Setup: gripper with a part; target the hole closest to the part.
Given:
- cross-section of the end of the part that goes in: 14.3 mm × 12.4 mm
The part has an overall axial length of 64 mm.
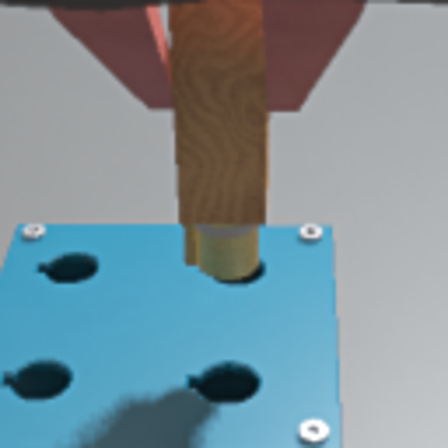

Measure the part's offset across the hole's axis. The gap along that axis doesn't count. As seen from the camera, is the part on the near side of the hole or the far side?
far
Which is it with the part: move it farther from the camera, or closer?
Move it closer to the camera, 6 mm.
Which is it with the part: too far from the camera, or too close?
Too far from the camera, 6 mm.
